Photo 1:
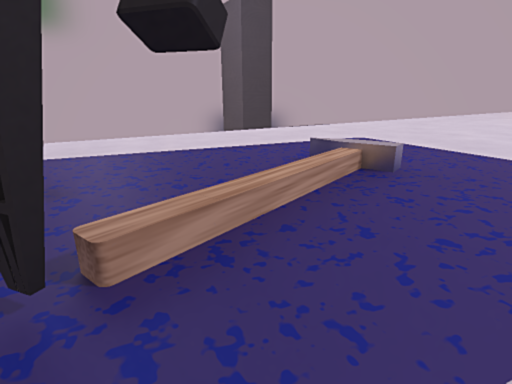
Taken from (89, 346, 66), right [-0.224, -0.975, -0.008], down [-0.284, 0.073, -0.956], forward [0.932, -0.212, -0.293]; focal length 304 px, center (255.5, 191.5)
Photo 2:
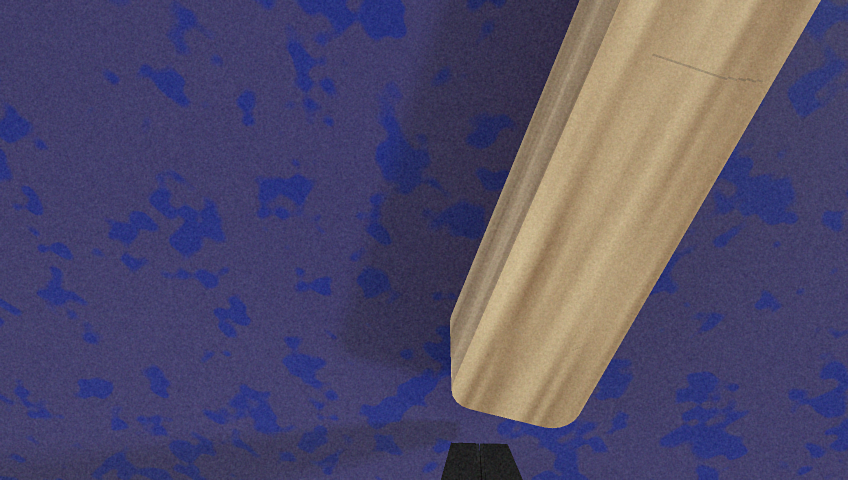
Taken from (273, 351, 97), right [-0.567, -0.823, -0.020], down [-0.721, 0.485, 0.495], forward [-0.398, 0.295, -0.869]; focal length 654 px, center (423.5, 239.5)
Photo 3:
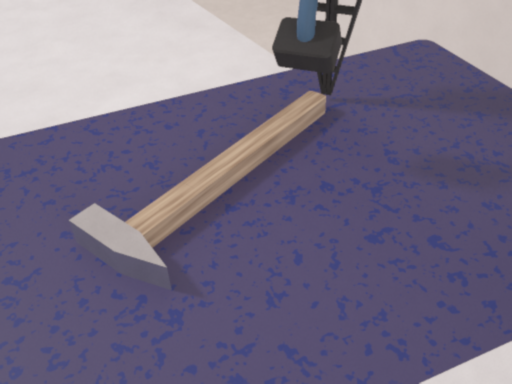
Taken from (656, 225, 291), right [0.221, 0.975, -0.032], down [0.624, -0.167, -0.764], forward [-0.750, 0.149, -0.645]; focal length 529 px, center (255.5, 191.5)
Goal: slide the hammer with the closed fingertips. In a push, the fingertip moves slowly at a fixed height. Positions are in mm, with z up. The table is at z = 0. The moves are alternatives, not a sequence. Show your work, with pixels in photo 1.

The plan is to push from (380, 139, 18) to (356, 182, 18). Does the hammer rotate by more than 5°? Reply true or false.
Center of mass: (350, 156)
Path: (382, 143) to (358, 148)
The line of the push goes through the center of mass.
That leaves almost no lever to turn it.
Answer: false

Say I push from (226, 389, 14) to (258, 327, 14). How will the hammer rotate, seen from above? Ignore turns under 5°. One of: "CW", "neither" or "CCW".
Center of mass: (350, 156)
Path: (90, 222) to (223, 191)
Looking along the push, its line passes 21 mm right of the center of mass.
The fingertip meets that side 79° from head-on, so it slides along it, and the force ends up near the center of mass.
Answer: neither
